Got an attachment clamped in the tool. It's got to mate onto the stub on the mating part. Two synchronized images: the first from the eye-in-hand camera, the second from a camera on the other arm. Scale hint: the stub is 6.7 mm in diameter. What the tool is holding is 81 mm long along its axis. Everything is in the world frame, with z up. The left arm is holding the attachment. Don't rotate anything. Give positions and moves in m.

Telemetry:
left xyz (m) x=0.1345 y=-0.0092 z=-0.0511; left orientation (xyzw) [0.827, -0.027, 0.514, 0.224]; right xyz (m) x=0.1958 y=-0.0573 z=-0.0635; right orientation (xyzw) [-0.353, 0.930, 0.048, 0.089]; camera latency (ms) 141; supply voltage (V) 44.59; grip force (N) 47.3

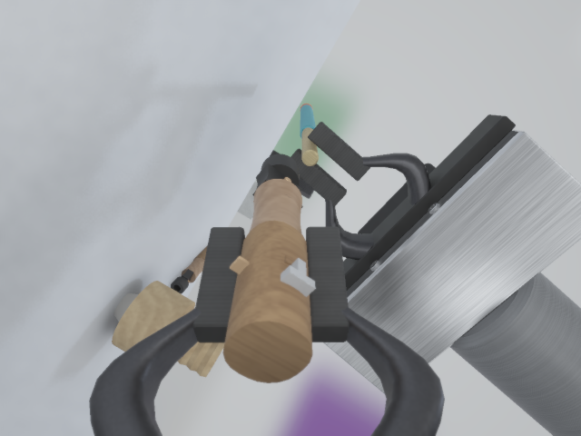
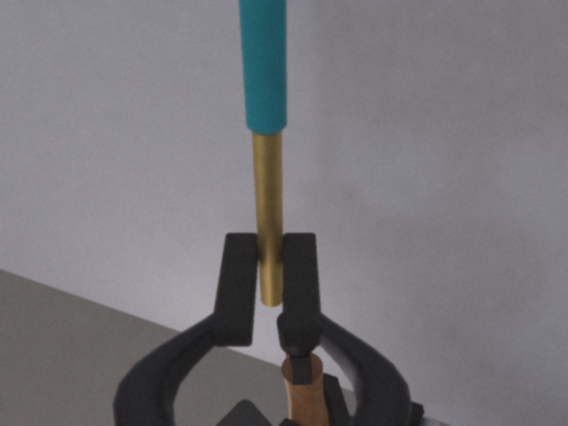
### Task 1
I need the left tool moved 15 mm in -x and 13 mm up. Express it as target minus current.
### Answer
x=-0.0150 y=0.0000 z=0.0130
